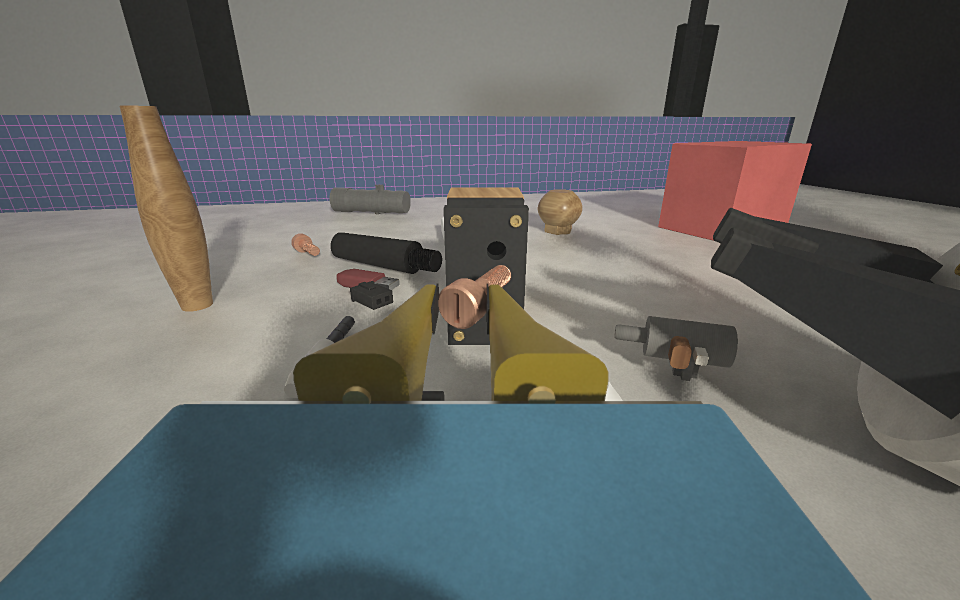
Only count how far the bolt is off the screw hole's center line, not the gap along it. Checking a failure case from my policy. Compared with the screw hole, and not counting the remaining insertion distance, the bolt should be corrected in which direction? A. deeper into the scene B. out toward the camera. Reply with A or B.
B
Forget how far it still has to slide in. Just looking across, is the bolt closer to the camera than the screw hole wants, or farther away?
farther away
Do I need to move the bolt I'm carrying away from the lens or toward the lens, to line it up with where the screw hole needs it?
I need to move it toward the lens.
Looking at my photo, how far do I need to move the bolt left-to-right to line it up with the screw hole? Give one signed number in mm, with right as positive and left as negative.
-1.0 mm
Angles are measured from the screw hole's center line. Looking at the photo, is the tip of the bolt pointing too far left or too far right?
It's pointing too far right.
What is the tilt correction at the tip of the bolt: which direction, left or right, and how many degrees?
Left, 27°
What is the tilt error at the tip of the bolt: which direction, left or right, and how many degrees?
Right, 27°
